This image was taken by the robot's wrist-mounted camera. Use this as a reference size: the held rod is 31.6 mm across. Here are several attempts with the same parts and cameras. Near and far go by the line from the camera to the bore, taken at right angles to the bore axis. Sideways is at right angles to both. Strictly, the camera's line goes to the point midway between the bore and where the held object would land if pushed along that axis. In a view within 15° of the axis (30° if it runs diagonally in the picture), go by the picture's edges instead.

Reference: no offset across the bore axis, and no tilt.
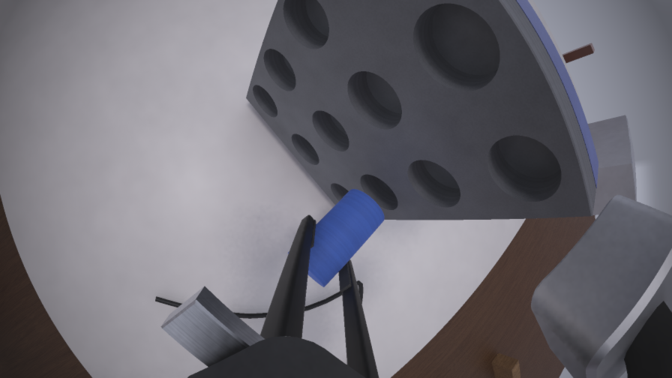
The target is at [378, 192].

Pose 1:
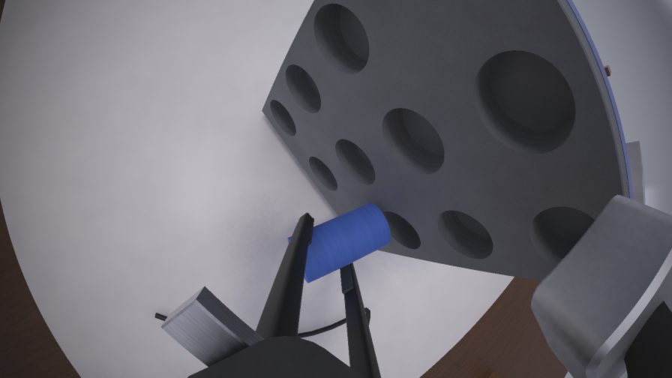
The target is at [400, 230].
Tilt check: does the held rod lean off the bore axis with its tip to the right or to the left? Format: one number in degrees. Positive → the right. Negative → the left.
17.1
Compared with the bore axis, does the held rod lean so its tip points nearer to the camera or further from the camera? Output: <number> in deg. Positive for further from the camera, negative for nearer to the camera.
2.6

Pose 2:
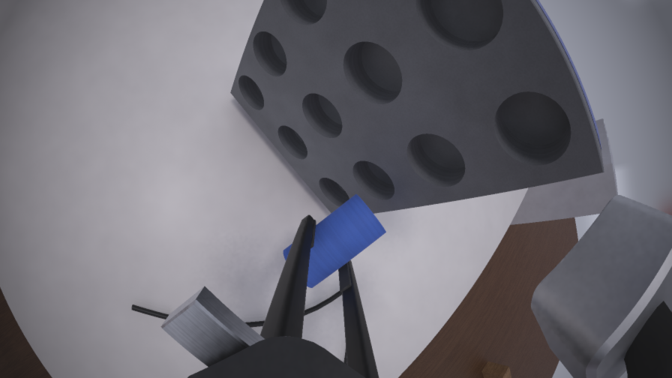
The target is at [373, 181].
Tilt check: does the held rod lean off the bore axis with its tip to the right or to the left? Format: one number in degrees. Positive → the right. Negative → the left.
11.5
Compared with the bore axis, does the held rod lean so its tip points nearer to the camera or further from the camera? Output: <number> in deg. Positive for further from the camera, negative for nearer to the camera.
-25.7

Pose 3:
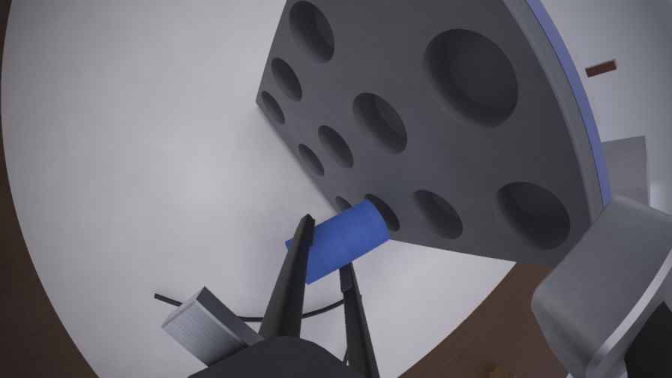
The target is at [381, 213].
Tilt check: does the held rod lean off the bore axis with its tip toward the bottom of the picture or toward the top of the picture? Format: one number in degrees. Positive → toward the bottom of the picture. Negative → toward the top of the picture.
13.8
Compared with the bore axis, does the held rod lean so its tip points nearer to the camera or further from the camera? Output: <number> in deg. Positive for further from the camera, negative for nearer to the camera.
-5.3

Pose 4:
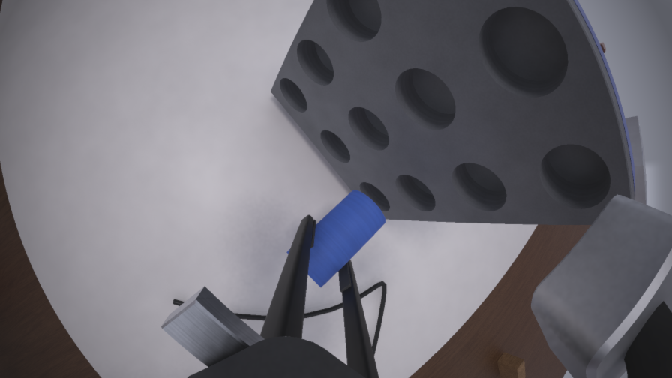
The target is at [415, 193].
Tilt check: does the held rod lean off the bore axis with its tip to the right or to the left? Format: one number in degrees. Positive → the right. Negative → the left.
1.6
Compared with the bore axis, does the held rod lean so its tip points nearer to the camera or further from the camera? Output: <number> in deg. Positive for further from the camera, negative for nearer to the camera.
-2.4

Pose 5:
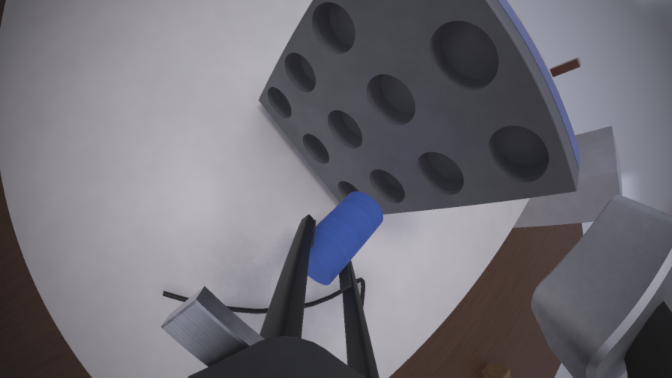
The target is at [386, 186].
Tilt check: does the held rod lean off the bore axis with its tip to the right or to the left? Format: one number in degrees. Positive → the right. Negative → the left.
0.0
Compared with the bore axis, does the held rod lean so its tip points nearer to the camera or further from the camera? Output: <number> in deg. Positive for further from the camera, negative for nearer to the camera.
10.1
